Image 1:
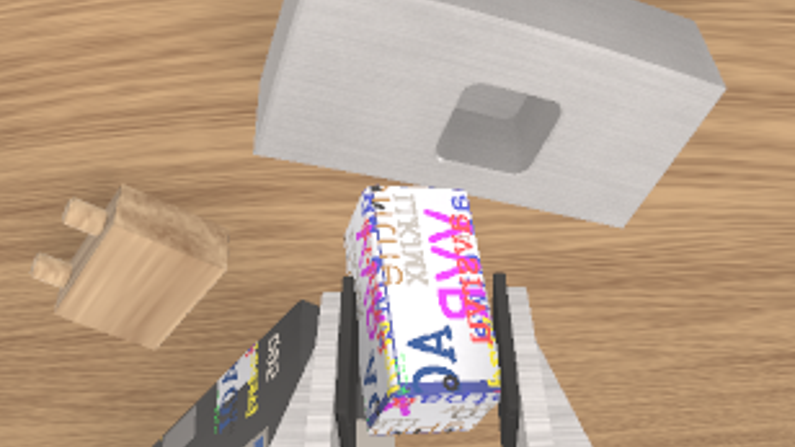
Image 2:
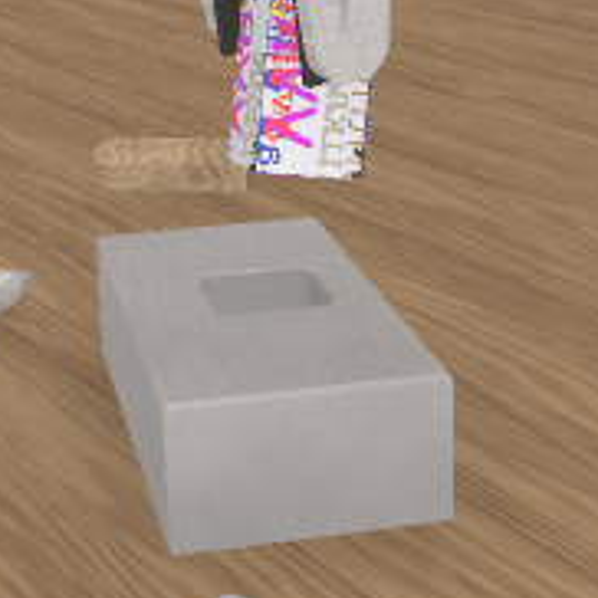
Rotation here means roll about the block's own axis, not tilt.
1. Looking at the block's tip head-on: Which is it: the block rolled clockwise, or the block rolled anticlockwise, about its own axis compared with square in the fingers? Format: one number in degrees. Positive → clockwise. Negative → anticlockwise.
-18
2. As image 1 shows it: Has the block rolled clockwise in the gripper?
Yes
